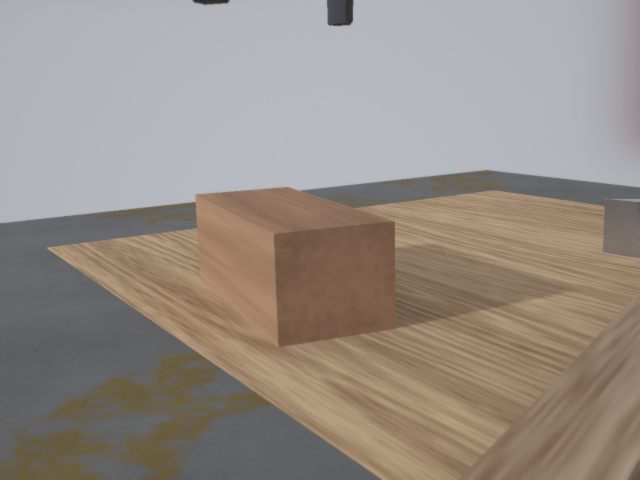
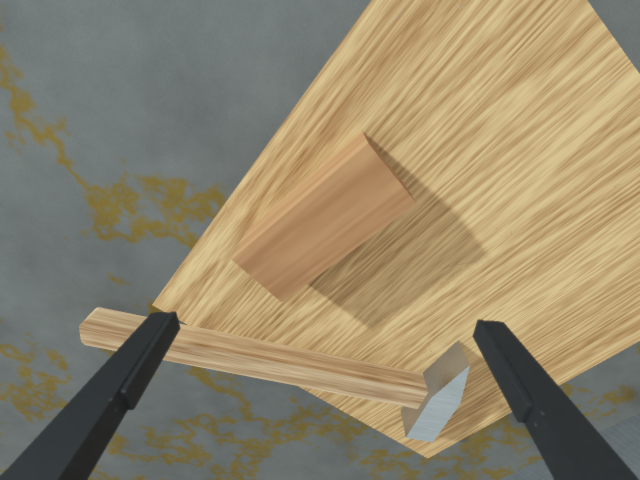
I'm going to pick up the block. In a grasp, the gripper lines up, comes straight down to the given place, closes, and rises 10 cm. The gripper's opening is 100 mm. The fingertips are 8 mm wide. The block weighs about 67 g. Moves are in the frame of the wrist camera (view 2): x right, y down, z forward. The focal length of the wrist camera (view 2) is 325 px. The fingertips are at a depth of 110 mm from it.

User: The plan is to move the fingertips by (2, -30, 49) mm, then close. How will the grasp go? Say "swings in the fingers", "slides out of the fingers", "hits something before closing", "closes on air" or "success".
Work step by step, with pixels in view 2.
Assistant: Open fingertips: (225, 233) and (429, 237)
Their height above the table: 37 mm
Way in: clear.
Between the pads: nothing. They close 4 mm short of it.
Answer: closes on air

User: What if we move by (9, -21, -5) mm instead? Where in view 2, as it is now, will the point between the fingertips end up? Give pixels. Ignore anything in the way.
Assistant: (352, 261)

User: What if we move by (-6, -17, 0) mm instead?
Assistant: (306, 273)
